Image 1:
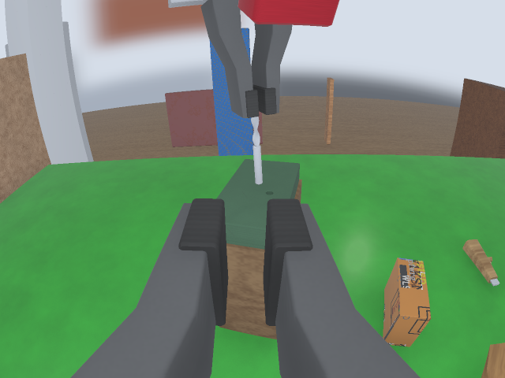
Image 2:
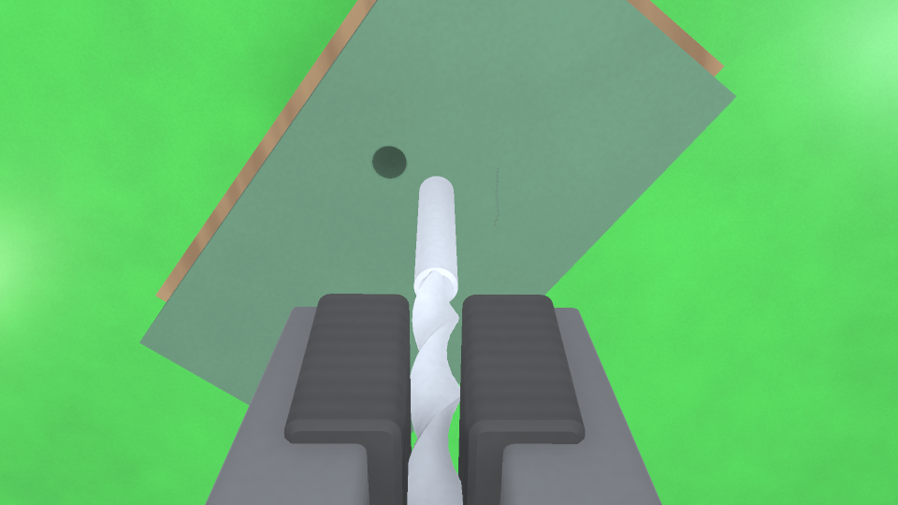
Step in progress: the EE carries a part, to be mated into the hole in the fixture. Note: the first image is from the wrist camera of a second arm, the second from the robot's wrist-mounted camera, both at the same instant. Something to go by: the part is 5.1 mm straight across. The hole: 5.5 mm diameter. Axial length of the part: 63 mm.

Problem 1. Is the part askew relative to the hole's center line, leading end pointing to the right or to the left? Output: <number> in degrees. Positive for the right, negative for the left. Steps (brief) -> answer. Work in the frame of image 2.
Leading end at (436,190)
50 mm back along its center line: (435,411)
If it were straight, that would be at (420,405)
The difference has a component of 15.8 px to the right
At about 11.11 px/mm, that's 15.8 / 11.11 = 1.4 mm
Its rear end leans asin(1.4 / 50) = 2° that way, so its leading end points to the left
So: -2

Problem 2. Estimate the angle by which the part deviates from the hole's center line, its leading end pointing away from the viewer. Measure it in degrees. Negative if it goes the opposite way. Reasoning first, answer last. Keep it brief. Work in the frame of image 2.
If it were straight, the part would be seen about 23° from end-on
It's seen about 23° from end-on
Its rear end leans 23 - 23 = 0°
So: 0

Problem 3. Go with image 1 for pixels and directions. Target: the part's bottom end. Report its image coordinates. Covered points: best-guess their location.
(259,183)

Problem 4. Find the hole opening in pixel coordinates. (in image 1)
(269,192)

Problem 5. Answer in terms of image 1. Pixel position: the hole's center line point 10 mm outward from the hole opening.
(269,180)

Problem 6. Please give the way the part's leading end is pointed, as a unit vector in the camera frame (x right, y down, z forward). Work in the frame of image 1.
[0.07, 0.88, 0.48]

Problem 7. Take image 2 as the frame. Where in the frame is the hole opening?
(389,162)

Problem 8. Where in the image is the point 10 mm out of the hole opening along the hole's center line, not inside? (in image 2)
(383,186)

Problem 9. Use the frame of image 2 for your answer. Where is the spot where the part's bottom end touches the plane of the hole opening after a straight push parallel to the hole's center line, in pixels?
(438,167)

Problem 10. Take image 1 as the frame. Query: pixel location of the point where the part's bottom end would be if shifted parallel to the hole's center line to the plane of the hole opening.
(259,194)
